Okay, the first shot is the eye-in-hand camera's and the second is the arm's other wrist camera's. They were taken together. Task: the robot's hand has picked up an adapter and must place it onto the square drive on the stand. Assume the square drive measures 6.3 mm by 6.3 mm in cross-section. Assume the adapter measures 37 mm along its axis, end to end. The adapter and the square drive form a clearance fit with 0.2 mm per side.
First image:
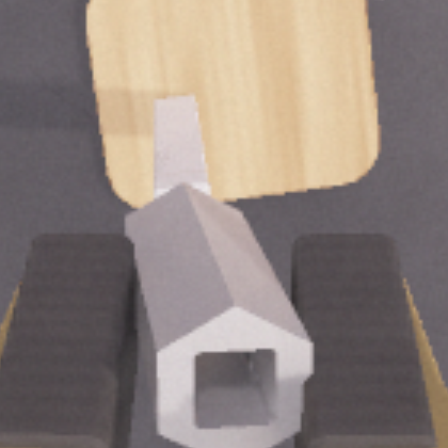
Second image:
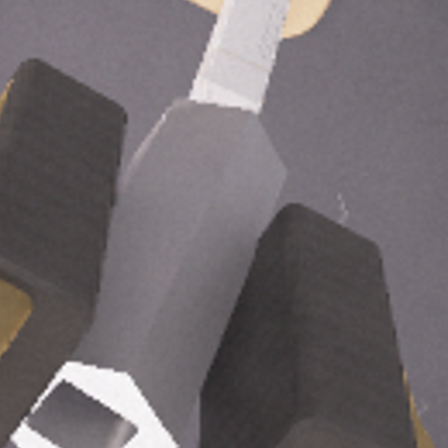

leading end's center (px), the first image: (183, 245)
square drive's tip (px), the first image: (184, 215)
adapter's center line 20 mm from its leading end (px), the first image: (207, 311)
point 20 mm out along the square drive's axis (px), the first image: (189, 272)
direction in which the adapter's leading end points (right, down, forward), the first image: [-0.15, -0.23, 0.96]
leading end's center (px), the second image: (213, 158)
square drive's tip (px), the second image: (218, 121)
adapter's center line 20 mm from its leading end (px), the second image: (151, 285)
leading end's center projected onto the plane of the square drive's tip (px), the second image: (227, 114)
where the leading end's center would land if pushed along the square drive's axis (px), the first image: (182, 225)
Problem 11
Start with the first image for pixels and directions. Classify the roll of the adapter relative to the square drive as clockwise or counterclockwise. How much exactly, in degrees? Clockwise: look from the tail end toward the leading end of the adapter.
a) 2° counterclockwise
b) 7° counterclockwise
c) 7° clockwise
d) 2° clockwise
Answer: c
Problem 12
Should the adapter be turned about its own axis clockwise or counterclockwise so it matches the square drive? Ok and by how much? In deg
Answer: 7° counterclockwise
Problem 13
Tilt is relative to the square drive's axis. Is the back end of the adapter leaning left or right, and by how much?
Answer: Right, 5°
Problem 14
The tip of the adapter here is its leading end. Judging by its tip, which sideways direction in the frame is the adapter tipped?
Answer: Left
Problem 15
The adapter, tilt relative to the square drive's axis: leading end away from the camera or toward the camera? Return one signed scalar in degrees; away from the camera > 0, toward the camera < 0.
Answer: -1
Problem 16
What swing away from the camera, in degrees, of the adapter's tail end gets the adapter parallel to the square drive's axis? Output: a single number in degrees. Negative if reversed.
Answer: -1
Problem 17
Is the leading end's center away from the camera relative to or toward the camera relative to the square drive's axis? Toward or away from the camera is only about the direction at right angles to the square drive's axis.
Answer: away
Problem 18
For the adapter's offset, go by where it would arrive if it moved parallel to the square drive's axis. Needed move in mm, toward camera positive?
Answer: 1 mm
